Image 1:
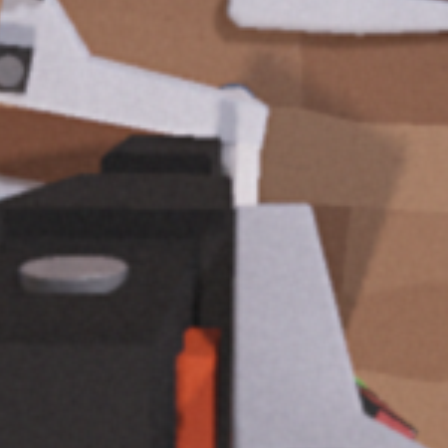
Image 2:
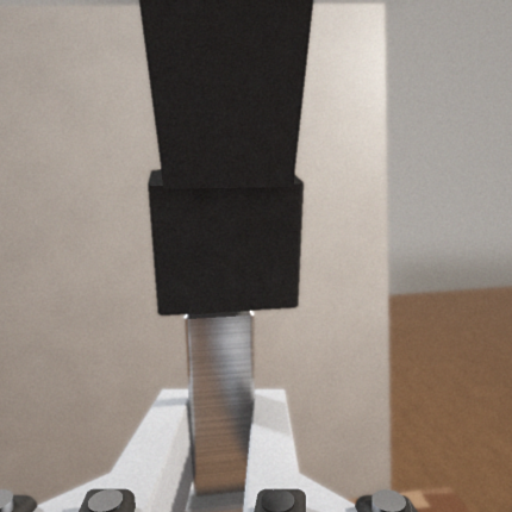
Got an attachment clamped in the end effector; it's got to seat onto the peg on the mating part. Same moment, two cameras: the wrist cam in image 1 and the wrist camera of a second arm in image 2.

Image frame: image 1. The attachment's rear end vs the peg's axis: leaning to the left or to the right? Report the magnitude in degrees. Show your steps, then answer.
Leading end at (173, 224)
50 mm back along its center line: (121, 318)
If it were straight, that would be at (141, 318)
The difference has a component of 20.5 px to the left
At about 10.97 px/mm, that's 20.5 / 10.97 = 1.9 mm
Its rear end leans asin(1.9 / 50) = 2° that way, so its leading end points to the right
=> left, 2 deg
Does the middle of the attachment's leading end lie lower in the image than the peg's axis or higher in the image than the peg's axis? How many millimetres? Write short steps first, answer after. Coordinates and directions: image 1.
Leading end at (173, 224), peg at (224, 210)
Gap along the axis ≈ 5.4 mm
Pushed straight on, it lands at (175, 217)
Its miss has a component of 6.6 px toward the bottom of the picture
Scale that way ≈ 7.46 px/mm
Offset = 6.6 / 7.46 = 0.9 mm
=> lower, 0.9 mm
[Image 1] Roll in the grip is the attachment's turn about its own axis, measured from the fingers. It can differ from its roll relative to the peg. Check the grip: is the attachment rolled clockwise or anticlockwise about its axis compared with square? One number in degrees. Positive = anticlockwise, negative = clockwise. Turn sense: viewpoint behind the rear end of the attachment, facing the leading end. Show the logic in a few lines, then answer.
Across its leading end, its midline runs from (124, 223) to (222, 224)
Square in the fingers, that would run from (124, 223) to (222, 224)
So it's rolled about 0°
=> 0
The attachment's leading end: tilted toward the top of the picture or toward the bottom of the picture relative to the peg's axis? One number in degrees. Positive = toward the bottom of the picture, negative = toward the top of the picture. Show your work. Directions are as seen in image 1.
Leading end at (173, 224)
50 mm back along its center line: (121, 318)
If it were straight, that would be at (141, 318)
The difference has a component of 0.2 px toward the top of the picture
At about 11.09 px/mm, that's 0.2 / 11.09 = 0.0 mm
Its rear end leans asin(0.0 / 50) = 0° that way
=> 0
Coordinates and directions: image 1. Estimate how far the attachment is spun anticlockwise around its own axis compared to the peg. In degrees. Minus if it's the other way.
0
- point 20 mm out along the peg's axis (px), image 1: (221, 237)
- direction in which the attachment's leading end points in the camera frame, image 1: [0.04, 0.04, 1.00]
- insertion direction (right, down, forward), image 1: [0.00, 0.04, 1.00]
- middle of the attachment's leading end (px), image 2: (226, 296)
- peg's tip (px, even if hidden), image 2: (219, 310)
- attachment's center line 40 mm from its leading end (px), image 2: (222, 43)
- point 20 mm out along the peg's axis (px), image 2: (216, 206)
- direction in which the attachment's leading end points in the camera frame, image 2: [-0.03, 0.92, 0.39]
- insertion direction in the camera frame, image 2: [-0.02, 0.93, 0.36]
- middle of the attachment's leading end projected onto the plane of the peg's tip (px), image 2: (227, 324)
